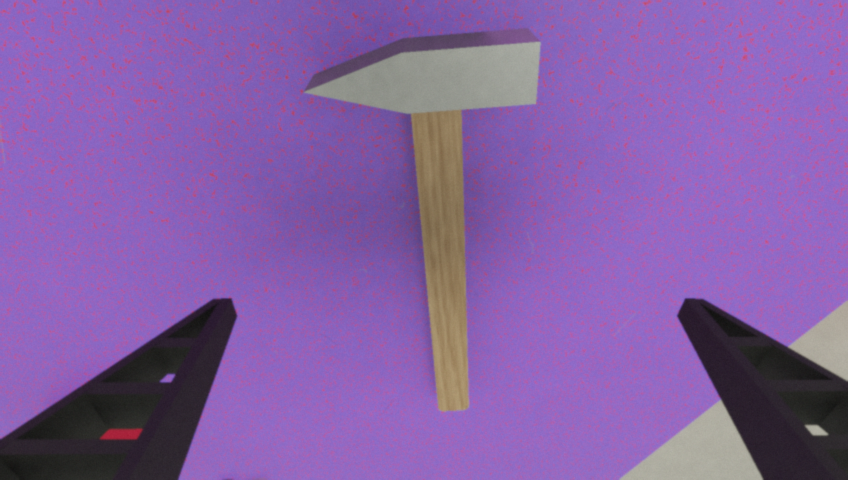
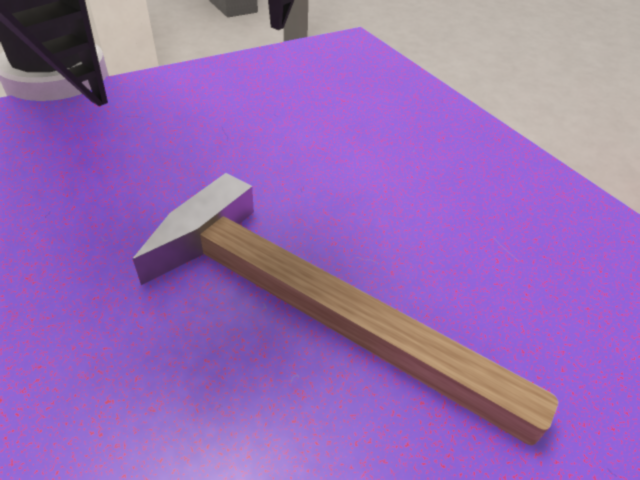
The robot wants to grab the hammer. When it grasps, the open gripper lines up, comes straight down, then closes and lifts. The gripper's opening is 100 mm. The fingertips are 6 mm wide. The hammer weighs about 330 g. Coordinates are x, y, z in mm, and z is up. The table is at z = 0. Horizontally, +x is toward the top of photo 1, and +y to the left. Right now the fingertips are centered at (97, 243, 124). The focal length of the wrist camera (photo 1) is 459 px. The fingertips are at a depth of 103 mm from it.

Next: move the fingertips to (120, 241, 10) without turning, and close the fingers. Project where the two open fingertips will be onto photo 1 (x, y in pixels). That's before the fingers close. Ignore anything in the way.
(316, 59) and (569, 62)

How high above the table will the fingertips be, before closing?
10 mm

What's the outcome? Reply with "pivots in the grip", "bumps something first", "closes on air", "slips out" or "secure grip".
slips out

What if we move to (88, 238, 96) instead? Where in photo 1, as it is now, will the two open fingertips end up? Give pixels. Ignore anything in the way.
(288, 260) and (638, 261)

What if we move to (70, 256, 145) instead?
(174, 466) and (626, 463)

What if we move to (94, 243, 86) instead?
(278, 223) and (617, 224)

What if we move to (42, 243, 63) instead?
(317, 299) and (565, 298)
